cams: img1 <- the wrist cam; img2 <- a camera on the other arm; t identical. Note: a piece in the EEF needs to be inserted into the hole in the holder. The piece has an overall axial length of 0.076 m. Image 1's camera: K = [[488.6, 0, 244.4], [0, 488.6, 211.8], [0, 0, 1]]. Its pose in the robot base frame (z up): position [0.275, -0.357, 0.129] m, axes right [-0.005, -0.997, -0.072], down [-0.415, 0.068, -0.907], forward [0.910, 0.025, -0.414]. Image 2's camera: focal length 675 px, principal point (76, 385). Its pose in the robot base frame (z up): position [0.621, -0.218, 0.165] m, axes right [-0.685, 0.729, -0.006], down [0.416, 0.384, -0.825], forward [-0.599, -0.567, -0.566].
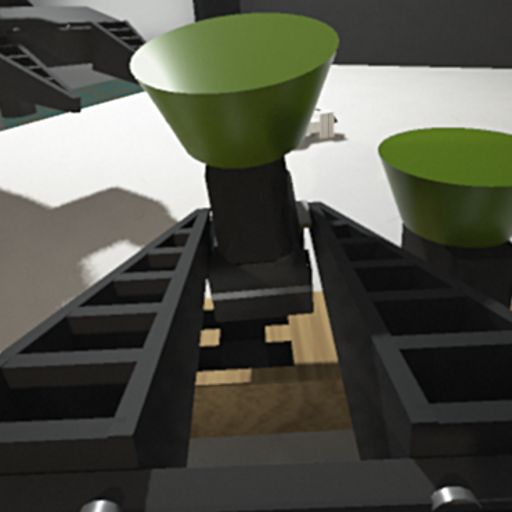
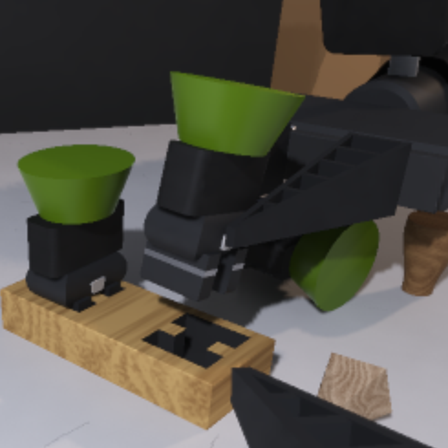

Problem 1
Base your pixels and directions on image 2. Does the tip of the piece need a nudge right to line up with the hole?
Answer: Yes
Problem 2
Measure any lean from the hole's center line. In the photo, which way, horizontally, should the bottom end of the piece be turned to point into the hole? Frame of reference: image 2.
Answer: Right
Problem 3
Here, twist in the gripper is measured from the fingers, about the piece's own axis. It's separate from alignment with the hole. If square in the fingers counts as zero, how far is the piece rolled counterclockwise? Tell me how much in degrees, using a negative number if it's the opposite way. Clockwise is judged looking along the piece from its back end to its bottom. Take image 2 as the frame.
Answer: 0
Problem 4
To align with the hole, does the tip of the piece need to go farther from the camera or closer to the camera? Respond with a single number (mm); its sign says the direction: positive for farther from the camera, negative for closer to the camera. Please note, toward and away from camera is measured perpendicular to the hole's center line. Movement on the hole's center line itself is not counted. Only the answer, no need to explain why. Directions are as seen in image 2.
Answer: -6.4
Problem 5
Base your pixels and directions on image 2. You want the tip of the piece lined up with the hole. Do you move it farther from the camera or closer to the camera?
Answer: Closer
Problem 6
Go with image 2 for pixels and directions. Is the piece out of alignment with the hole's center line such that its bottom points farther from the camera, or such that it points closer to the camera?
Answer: Closer
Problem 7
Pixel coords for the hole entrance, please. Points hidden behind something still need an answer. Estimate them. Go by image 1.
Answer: (242, 335)
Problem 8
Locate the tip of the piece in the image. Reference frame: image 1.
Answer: (263, 285)
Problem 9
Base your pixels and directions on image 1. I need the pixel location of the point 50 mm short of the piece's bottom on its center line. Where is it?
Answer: (246, 147)
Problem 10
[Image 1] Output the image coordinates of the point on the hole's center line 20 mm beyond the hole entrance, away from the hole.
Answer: (237, 286)
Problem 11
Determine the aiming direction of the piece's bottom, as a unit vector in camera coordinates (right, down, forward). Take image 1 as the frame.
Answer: [0.11, 0.80, 0.59]
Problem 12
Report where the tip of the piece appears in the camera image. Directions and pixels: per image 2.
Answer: (187, 284)
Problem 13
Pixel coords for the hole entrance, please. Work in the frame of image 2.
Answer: (196, 338)
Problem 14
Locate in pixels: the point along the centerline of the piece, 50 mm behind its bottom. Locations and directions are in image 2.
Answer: (219, 159)
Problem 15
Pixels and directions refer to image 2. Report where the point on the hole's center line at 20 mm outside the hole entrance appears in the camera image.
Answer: (200, 295)
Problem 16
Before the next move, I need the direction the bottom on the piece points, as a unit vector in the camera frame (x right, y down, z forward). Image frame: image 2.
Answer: [-0.16, 0.88, 0.46]
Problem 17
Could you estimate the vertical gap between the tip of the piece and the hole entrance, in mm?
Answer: 21.3 mm
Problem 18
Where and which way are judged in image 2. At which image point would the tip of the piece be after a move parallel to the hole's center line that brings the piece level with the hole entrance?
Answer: (183, 330)
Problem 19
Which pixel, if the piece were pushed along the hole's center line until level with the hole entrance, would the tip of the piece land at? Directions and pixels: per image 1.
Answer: (266, 338)
